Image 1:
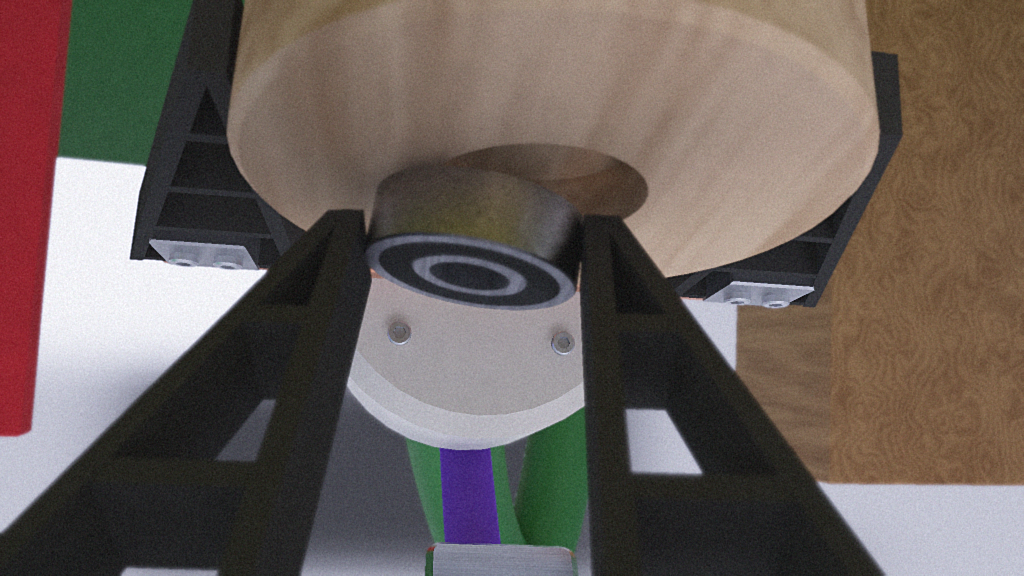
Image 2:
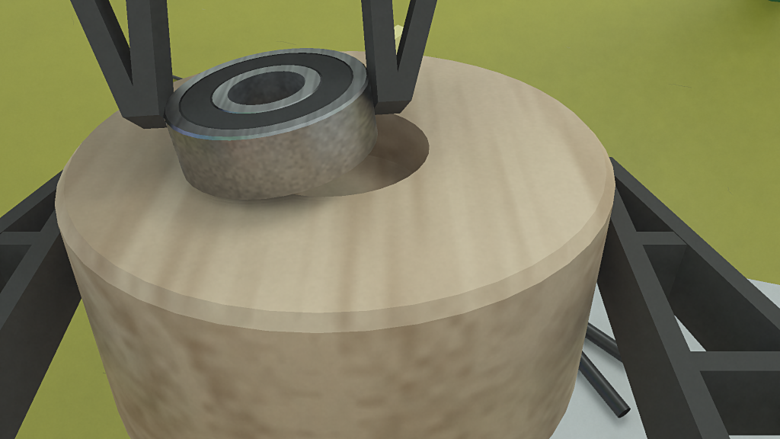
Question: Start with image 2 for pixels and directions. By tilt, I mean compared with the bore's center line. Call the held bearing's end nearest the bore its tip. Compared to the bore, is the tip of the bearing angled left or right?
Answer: Right.
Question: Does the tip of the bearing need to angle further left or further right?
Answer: Further left
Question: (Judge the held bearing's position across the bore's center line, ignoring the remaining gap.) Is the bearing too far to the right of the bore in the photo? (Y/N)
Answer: N
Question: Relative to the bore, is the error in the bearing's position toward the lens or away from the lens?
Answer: Toward the lens
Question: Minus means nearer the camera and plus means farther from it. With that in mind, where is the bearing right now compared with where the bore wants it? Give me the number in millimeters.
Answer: -2.2 mm
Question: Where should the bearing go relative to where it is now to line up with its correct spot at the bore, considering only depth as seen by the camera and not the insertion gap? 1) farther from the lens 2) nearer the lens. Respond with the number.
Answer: 1
